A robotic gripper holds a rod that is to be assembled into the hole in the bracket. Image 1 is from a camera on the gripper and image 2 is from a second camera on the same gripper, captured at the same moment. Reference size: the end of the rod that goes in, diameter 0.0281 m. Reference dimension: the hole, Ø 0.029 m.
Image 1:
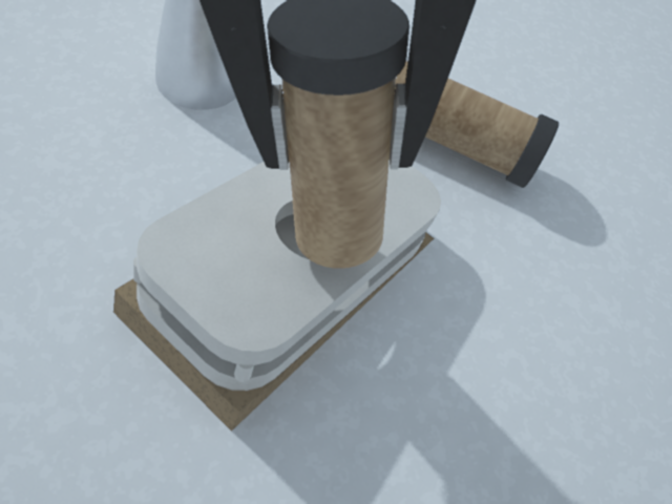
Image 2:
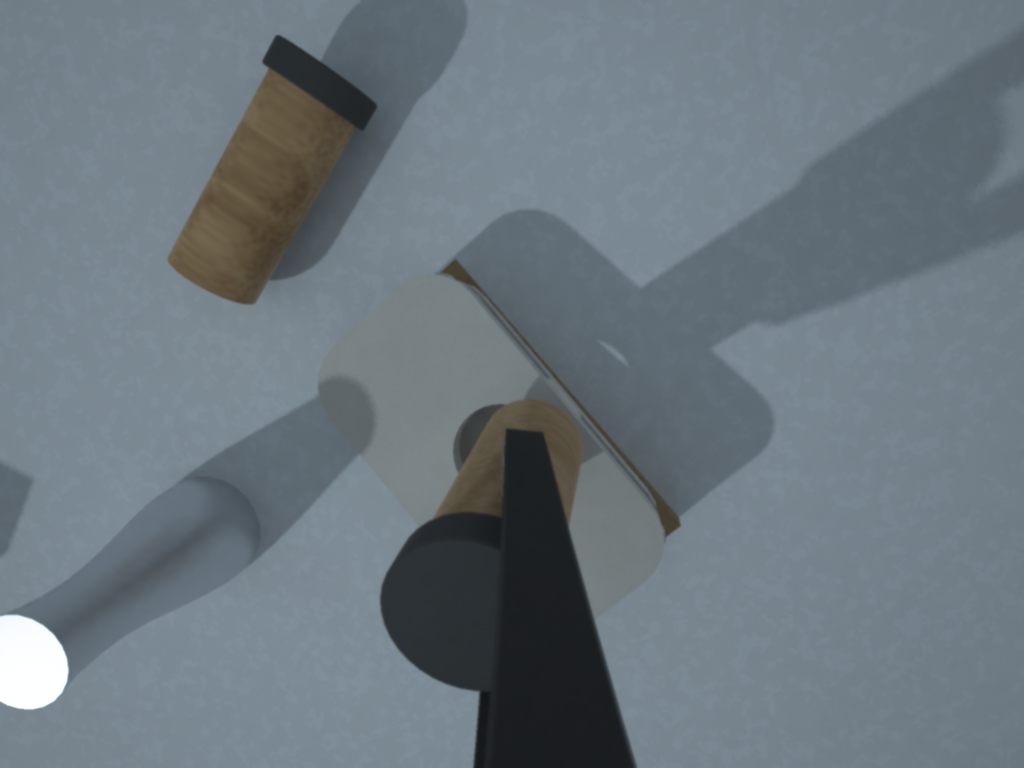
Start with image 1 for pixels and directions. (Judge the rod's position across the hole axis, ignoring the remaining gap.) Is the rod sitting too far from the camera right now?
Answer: No
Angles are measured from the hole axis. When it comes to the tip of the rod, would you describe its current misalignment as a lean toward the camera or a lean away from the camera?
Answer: Away
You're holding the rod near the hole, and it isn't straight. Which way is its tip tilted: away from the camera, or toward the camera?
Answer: away
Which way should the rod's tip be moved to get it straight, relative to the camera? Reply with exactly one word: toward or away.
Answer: toward
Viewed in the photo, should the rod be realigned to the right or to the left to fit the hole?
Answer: Left
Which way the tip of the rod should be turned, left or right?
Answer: It should be turned to the left.
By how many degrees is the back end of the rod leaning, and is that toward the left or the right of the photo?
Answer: 14°, toward the left.
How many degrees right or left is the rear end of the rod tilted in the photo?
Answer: 14° left.
